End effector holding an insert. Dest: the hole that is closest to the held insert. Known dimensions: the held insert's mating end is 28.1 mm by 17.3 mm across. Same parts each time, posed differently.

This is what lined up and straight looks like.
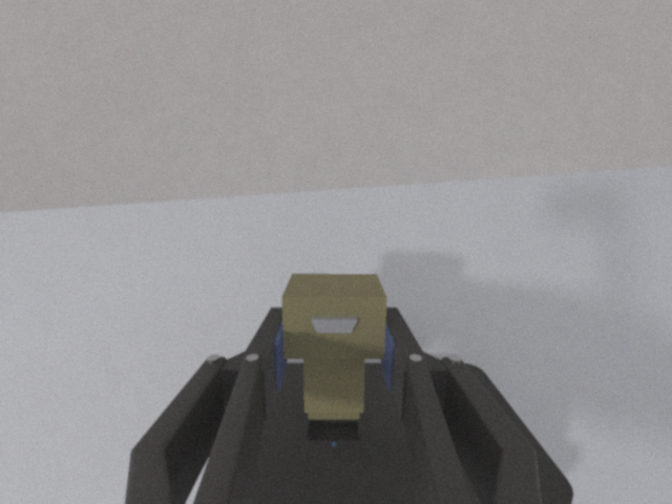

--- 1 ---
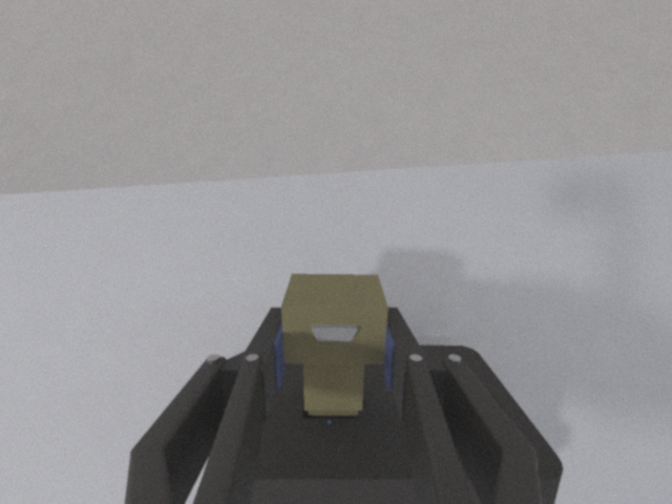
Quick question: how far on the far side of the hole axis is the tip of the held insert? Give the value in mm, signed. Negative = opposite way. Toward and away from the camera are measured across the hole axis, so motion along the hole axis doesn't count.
0
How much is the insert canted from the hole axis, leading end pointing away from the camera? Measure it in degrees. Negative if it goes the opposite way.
4.0
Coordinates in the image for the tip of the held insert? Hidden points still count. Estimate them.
(333, 403)
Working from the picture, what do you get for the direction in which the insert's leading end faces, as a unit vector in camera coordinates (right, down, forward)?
[-0.01, 0.94, 0.33]

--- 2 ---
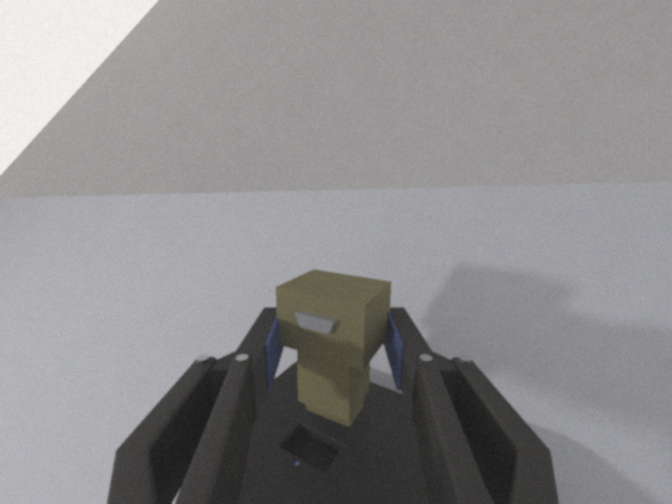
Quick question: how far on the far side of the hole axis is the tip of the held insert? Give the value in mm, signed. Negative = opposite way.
13
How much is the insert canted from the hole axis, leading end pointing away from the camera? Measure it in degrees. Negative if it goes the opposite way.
-1.9
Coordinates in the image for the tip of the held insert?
(334, 409)
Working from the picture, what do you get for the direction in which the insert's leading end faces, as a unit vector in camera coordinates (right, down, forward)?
[0.00, 0.97, 0.23]

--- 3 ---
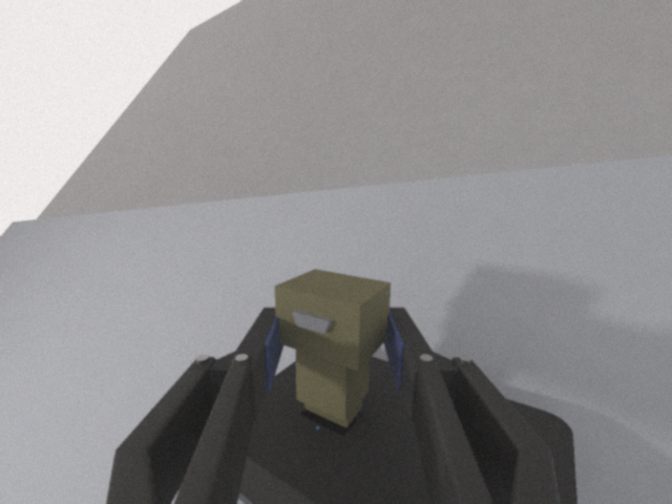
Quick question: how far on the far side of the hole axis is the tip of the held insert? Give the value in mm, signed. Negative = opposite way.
2
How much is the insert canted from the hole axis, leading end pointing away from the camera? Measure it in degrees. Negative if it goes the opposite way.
0.5
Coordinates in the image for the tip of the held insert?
(333, 409)
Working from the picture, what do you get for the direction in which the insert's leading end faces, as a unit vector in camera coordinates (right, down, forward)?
[0.00, 0.97, 0.23]
